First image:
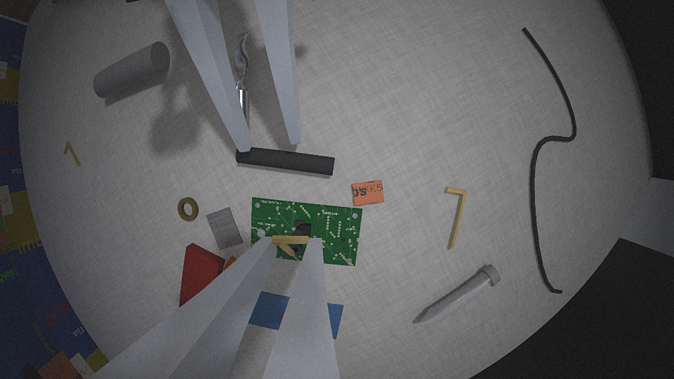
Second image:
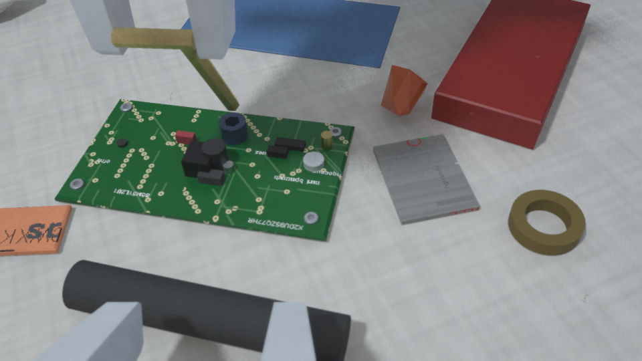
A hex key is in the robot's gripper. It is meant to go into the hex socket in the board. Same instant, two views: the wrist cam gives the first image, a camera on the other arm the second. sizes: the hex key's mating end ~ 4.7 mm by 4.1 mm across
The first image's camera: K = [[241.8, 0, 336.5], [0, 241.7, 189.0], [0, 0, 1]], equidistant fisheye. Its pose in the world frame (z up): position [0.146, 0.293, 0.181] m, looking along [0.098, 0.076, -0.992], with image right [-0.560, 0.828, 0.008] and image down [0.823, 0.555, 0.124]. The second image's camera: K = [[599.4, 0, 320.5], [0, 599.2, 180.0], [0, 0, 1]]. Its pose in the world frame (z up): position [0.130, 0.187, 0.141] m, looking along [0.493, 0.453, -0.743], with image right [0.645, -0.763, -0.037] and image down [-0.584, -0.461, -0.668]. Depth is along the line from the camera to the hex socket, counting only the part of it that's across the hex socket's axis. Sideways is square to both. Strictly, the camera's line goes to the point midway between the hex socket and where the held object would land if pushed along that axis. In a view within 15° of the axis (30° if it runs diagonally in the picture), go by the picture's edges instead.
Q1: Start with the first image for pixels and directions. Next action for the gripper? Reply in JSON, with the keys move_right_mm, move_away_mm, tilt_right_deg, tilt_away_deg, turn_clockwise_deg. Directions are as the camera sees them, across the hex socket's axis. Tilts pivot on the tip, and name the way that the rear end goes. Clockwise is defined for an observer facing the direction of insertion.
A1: {"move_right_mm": 1.1, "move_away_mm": -0.5, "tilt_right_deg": 12, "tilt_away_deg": 29, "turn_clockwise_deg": 6}
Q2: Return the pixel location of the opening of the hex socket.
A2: (295, 249)
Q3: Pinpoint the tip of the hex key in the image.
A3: (292, 253)
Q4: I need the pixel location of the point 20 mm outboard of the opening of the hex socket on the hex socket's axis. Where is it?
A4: (290, 260)
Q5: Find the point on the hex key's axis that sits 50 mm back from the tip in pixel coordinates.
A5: (276, 239)
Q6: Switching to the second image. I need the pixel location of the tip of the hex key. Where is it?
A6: (232, 104)
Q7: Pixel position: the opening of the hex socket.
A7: (232, 121)
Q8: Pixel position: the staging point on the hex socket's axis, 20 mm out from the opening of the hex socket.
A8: (222, 71)
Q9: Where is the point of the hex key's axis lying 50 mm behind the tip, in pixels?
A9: (183, 37)
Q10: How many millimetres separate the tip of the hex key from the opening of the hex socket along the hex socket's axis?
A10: 7.1 mm
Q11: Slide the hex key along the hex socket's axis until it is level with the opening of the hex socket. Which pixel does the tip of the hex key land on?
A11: (235, 121)
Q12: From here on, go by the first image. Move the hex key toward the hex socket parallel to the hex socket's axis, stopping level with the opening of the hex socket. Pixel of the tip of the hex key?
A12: (293, 249)
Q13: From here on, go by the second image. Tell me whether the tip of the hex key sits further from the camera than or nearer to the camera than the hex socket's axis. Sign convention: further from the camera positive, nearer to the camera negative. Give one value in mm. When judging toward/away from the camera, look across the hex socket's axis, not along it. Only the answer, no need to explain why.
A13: -0.4
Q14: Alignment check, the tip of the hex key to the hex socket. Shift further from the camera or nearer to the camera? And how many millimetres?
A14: further, 0.4 mm
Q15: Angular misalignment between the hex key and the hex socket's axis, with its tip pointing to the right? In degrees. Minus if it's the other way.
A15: 10
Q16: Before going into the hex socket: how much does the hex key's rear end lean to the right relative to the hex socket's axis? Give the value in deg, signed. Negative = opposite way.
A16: -10
